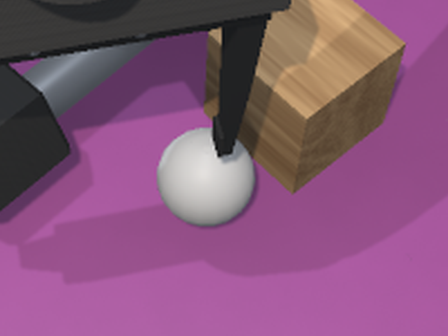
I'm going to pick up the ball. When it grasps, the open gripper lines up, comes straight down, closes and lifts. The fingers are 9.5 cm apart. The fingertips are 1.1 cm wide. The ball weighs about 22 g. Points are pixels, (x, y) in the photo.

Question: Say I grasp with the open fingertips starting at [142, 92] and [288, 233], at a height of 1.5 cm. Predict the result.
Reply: It's held firmly, and lifts cleanly.
